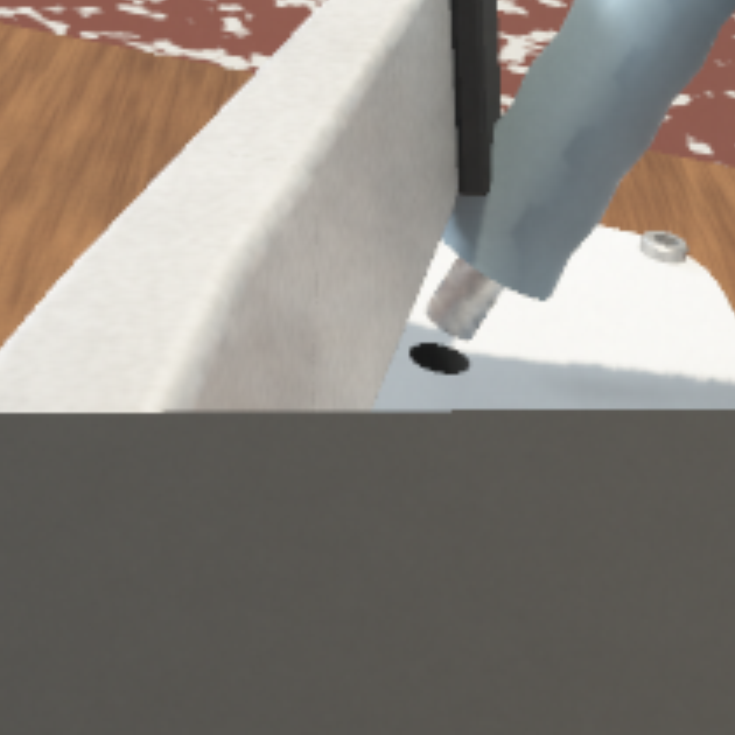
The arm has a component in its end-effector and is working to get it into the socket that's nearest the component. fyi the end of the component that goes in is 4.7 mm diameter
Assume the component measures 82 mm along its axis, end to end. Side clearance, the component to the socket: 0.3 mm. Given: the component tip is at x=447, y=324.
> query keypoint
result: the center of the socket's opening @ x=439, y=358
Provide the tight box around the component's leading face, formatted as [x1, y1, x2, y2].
[423, 307, 471, 341]

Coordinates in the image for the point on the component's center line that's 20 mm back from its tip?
x=578, y=123

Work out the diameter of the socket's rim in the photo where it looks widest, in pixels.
63

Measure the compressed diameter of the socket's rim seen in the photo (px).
28

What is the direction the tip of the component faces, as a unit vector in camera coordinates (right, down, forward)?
[-0.54, 0.84, 0.07]

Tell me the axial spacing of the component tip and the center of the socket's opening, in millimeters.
5

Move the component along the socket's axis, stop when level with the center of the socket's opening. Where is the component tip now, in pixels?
x=433, y=378

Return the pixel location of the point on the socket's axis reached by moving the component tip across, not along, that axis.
x=452, y=305

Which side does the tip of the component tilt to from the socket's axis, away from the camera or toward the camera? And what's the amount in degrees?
7° toward

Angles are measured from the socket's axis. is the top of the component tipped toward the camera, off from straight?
no

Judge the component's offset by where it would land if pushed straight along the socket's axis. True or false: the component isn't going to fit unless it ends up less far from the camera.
False

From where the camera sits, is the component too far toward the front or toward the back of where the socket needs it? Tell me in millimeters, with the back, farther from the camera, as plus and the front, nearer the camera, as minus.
-4 mm

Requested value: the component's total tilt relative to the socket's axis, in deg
20
